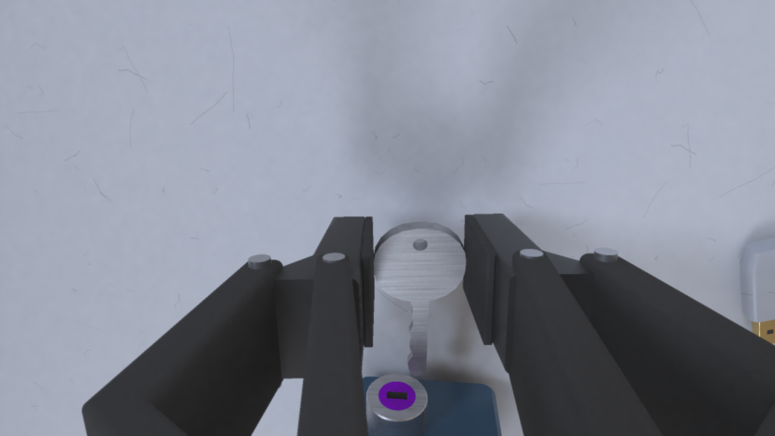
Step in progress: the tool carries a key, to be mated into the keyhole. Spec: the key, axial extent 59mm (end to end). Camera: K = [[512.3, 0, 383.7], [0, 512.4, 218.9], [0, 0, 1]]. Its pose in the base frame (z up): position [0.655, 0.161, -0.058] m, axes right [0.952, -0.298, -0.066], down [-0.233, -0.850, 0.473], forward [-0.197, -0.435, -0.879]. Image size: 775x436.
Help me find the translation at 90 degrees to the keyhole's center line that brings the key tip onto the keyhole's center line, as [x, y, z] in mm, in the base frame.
[-5.7, 1.9, 7.5]

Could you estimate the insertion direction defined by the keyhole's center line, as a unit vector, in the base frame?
[-0.32, -0.95, 0.00]

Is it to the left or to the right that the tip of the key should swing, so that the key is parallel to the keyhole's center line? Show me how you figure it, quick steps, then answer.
Tip at (416, 372)
50 mm back along its center line: (419, 252)
If it were straight, that would be at (425, 243)
The difference has a component of 5.7 px to the left
At about 3.55 px/mm, that's 5.7 / 3.55 = 1.6 mm
Its back end leans asin(1.6 / 50) = 2° that way, so its tip points to the right
So: left

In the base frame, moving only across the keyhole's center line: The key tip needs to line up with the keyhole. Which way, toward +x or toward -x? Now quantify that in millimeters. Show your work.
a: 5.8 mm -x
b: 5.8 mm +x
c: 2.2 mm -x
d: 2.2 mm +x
Move to the right ≈ -5.9 mm, along [0.95, -0.32, 0.02]
Move away from the viewer ≈ -7.6 mm, along [0.02, -0.01, -1.00]
x: -5.9 × 0.95 + -7.6 × 0.02 = -5.8 mm
So: a

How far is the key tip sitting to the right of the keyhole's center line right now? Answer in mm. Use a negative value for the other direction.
+5.9

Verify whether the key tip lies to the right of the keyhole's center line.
yes

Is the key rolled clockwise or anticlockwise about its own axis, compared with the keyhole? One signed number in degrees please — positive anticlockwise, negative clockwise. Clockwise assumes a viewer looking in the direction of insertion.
+4

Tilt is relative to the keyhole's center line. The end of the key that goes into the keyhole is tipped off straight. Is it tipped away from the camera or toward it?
away

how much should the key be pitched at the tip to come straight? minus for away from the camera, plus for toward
+5°

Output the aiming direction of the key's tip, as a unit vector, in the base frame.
[-0.29, -0.95, -0.09]

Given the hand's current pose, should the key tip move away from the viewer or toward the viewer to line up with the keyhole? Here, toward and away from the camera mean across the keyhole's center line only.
toward

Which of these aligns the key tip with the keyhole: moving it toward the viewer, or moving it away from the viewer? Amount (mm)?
toward, 7.6 mm

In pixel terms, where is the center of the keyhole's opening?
(397, 395)

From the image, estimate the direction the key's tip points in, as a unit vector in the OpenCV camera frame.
[0.02, 0.83, 0.55]

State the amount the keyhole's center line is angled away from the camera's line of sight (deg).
43 degrees

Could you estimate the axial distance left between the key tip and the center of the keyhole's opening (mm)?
3.0 mm

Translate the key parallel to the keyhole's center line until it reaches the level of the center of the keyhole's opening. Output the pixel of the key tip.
(415, 379)

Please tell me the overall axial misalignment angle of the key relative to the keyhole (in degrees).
6 degrees
